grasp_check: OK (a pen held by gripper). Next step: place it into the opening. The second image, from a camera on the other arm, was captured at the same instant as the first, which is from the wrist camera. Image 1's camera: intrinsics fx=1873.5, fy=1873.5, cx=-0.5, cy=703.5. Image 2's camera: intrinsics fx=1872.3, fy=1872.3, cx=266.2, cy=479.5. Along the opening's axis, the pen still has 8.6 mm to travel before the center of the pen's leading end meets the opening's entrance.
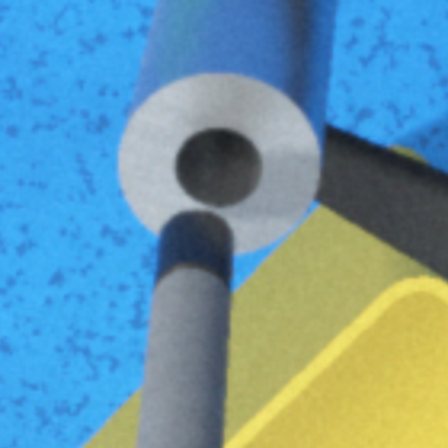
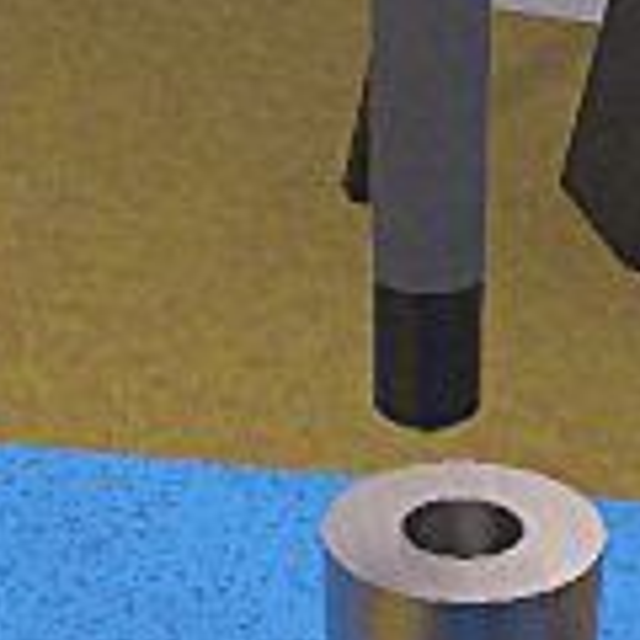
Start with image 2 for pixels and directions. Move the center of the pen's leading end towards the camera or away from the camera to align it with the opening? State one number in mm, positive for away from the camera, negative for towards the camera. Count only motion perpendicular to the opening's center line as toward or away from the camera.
0
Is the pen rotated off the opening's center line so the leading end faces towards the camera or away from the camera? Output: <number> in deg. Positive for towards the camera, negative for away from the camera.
-3.5
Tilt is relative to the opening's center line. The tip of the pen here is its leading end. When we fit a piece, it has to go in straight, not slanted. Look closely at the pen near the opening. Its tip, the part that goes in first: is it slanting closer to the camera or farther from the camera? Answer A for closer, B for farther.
B
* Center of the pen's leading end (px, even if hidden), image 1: (196, 236)
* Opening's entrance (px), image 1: (218, 168)
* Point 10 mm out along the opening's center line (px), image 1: (208, 223)
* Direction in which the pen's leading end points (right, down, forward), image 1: [0.12, -0.73, 0.67]
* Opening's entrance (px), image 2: (462, 527)
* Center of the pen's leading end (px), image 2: (427, 414)
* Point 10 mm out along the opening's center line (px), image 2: (465, 396)
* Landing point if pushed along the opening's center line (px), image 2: (425, 526)
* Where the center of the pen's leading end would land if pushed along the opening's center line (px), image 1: (205, 188)
